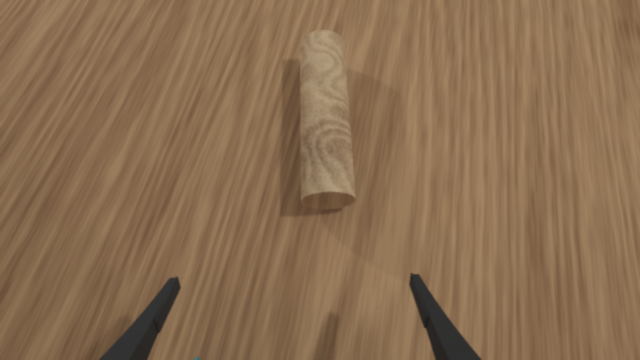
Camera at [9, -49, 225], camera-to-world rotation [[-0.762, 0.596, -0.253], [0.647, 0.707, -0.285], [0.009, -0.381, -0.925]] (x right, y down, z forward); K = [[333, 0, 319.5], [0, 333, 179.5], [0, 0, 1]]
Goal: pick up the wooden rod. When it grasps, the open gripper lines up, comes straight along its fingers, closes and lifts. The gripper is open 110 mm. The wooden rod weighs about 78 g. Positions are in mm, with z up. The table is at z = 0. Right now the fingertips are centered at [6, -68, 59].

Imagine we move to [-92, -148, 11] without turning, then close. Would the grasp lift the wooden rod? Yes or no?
Yes

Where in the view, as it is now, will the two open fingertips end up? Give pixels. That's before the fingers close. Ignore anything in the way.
[261, 115] and [406, 114]

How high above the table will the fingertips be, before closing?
11 mm

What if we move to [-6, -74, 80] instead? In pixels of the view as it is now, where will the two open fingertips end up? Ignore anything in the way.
[179, 247] and [432, 244]

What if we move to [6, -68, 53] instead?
[184, 283] and [406, 279]

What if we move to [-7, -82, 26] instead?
[208, 254] and [394, 251]

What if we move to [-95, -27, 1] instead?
[374, 237] and [534, 235]

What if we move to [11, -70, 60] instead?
[168, 286] and [401, 282]

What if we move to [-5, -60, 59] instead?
[210, 279] and [439, 276]
